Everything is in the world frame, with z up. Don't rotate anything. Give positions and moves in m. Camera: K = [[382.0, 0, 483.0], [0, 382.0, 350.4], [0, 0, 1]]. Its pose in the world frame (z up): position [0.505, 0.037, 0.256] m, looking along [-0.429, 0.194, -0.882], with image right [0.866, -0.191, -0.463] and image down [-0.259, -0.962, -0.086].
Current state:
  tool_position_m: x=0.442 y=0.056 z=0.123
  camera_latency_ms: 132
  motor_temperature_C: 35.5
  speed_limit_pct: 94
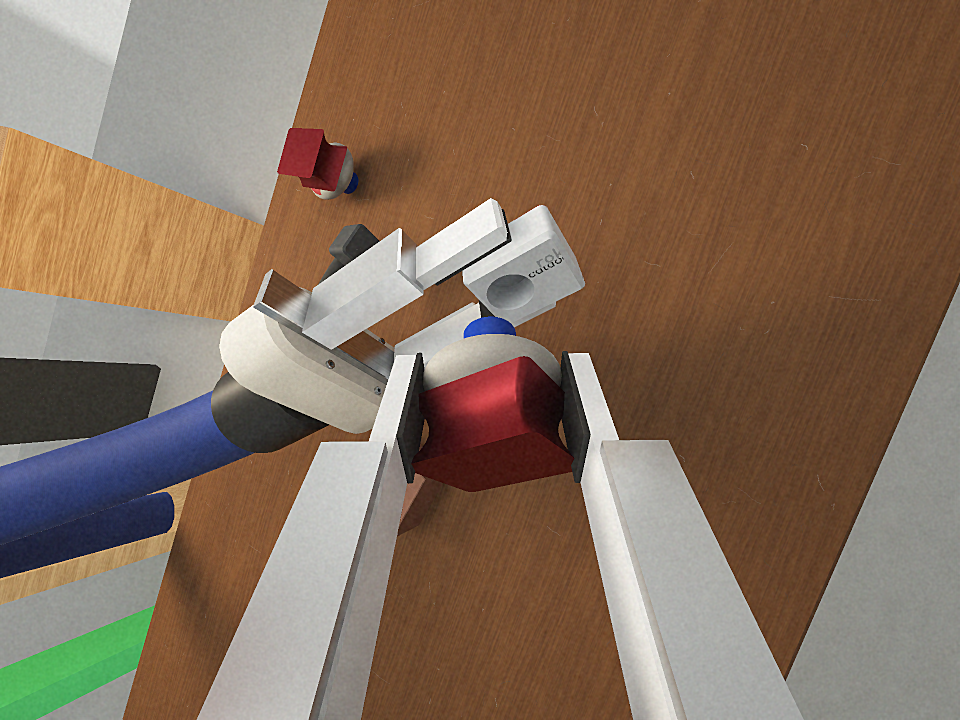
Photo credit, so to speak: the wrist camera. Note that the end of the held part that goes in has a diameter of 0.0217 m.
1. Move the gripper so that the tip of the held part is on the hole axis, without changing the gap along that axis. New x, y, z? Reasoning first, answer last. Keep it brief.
Now at x=0.442 y=0.056 z=0.123
Move by x=0.010 y=-0.002 z=-0.006
x: 0.442 + 0.010 = 0.452
y: 0.056 - 0.002 = 0.054
z: 0.123 - 0.006 = 0.117
=> x=0.452 y=0.054 z=0.117
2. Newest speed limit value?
94%
